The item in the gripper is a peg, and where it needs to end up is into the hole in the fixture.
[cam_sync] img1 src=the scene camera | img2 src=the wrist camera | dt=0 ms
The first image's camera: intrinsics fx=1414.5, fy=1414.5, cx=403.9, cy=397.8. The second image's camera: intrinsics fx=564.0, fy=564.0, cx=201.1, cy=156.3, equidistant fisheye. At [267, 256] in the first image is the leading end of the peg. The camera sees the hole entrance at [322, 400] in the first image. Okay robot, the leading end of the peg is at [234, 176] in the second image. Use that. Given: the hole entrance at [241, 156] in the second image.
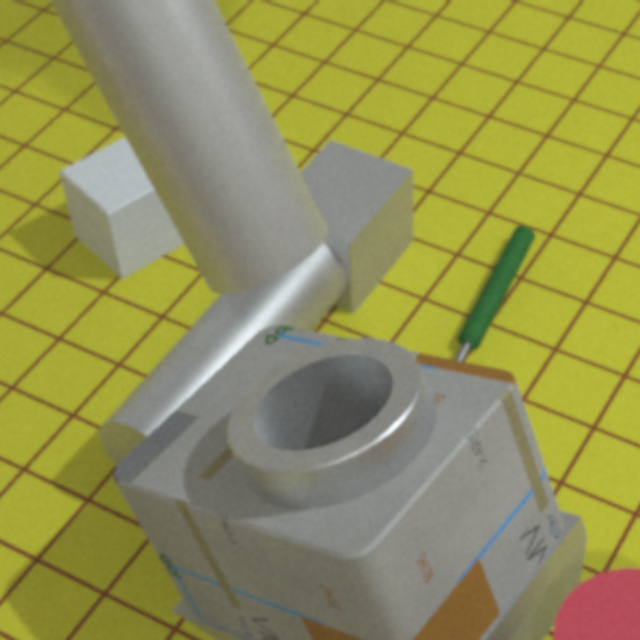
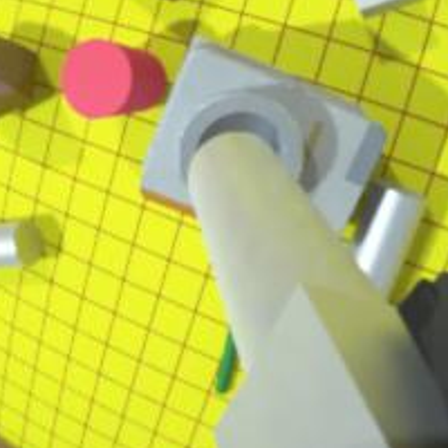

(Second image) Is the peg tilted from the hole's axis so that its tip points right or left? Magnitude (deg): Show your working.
Tip at [234, 176]
50 mm back along its center line: [283, 273]
If it were straight, that would be at [248, 252]
The difference has a component of 36.8 px right
At about 5.33 px/mm, that's 36.8 / 5.33 = 6.9 mm
Its tail end leans asin(6.9 / 50) = 8° that way, so its tip points left
Final answer: left, 8°
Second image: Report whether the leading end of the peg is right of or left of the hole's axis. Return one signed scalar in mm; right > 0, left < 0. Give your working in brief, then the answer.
Tip at [234, 176], hole at [241, 156]
Gap along the axis ≈ 39.1 mm
Pushed straight in, it lands at [228, 143]
Its miss has a component of 13.3 px left
Scale that way ≈ 2.97 px/mm
Offset = 13.3 / 2.97 = 4.5 mm
Final answer: -4.5
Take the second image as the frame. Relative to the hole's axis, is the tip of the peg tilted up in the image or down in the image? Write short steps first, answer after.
Tip at [234, 176]
50 mm back along its center line: [283, 273]
If it were straight, that would be at [248, 252]
The difference has a component of 22.7 px down in the image
At about 4.85 px/mm, that's 22.7 / 4.85 = 4.7 mm
Its tail end leans asin(4.7 / 50) = 5° that way, so its tip points up in the image
Final answer: up
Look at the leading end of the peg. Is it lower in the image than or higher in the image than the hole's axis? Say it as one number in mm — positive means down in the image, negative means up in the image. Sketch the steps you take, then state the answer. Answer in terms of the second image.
Tip at [234, 176], hole at [241, 156]
Gap along the axis ≈ 39.1 mm
Pushed straight in, it lands at [228, 143]
Its miss has a component of 13.0 px up in the image
Scale that way ≈ 2.89 px/mm
Offset = 13.0 / 2.89 = 4.5 mm
Final answer: -4.5
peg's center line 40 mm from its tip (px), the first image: [166, 65]
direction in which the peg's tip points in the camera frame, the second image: [-0.13, -0.33, 0.93]
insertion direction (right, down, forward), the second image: [0.00, -0.25, 0.97]
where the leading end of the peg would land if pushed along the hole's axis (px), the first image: [336, 413]
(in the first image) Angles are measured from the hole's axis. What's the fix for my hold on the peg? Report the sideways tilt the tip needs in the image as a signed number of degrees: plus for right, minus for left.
-4°
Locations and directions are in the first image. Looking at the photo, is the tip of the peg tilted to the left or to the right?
To the right.
